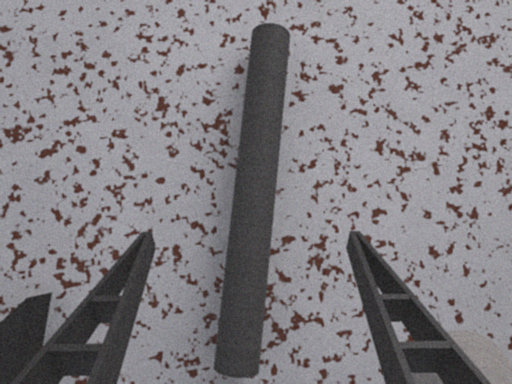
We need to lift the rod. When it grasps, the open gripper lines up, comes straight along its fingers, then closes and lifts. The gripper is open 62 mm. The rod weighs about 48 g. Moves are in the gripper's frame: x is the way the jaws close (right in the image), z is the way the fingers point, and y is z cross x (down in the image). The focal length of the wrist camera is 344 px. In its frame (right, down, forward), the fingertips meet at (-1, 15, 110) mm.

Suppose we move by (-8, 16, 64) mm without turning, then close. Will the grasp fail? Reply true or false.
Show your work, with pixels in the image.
Open fingertips: (173, 174) and (297, 174)
Their height above the table: 7 mm
Way in: clear.
The fingers overlap it by 22 mm from their tips.
Width at the pads: 20 mm
Once gripped, the pads press on it head-on.
Weight: about 48 g
Center of mass: (255, 189)
The pads can hold that.
Answer: false
